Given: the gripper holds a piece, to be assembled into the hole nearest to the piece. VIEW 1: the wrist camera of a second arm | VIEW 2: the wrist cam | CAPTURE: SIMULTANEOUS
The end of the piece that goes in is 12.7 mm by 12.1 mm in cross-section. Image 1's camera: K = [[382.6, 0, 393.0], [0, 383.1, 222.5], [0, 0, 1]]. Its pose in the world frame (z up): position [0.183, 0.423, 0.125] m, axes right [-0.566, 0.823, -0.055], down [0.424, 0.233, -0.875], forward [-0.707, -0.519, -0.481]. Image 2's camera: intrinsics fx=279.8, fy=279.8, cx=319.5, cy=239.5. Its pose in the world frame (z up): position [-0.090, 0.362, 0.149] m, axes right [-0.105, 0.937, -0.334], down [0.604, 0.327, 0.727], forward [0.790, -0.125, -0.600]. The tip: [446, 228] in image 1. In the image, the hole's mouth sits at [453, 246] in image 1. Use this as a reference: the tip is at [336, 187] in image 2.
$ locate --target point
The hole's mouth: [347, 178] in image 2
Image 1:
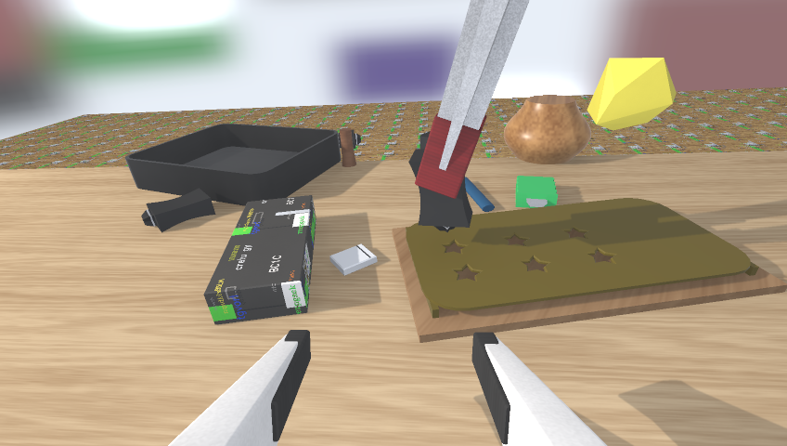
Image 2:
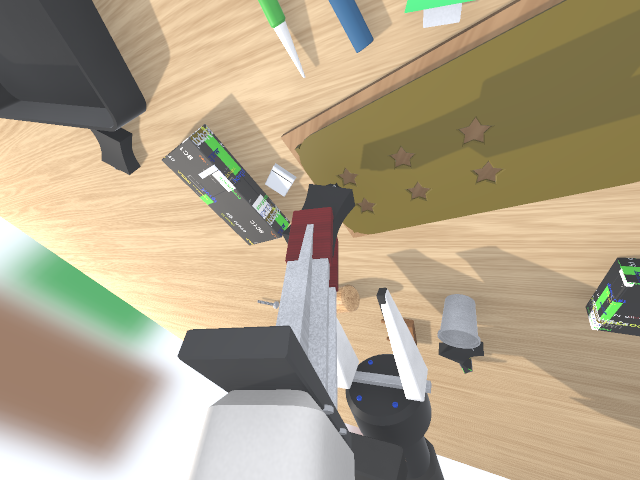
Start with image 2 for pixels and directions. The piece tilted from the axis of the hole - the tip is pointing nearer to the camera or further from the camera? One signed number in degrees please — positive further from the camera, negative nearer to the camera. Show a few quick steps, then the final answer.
Tip at [336, 187]
10 mm back along its center line: [330, 199]
If it were straight, that would be at [330, 197]
The difference has a component of 1.8 px further from the camera
At about 1.24 px/mm, that's 1.8 / 1.24 = 1.5 mm
Its back end leans asin(1.5 / 10) = 9° that way, so its tip points nearer to the camera
So: -9
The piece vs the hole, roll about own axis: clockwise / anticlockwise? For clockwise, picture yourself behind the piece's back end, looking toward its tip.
clockwise
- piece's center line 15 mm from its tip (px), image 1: [444, 205]
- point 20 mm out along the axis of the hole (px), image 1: [454, 214]
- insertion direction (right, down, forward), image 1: [0.06, 0.88, 0.48]
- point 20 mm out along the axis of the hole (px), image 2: [338, 199]
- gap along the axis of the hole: 10.5 mm
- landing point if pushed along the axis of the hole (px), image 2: [341, 176]
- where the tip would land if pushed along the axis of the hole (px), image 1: [446, 245]
